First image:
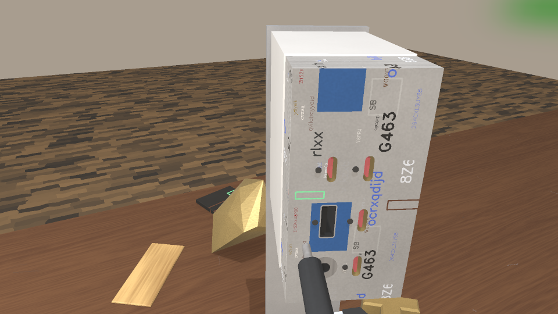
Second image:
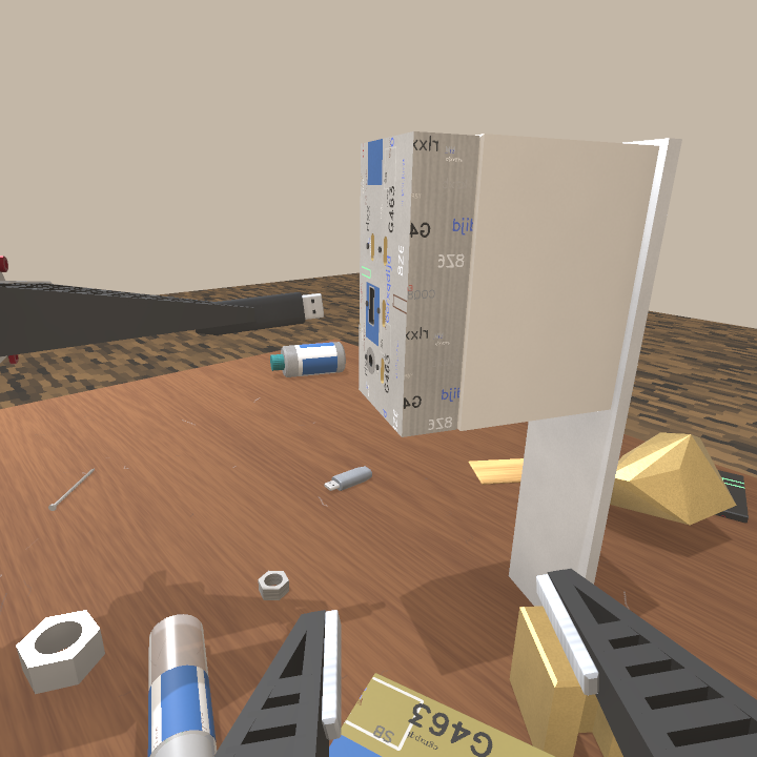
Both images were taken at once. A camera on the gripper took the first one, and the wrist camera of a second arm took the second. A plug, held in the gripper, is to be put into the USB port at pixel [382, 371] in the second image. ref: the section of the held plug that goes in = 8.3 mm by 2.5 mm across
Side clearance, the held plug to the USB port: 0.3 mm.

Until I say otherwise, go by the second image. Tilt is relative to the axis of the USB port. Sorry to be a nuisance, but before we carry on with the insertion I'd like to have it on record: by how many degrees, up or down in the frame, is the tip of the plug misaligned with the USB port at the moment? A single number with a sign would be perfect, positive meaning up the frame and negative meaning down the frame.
+4°

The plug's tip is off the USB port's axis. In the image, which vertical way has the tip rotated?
Up

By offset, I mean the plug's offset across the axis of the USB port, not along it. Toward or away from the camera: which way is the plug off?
Away from the camera

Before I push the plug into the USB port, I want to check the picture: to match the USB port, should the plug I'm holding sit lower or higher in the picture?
lower
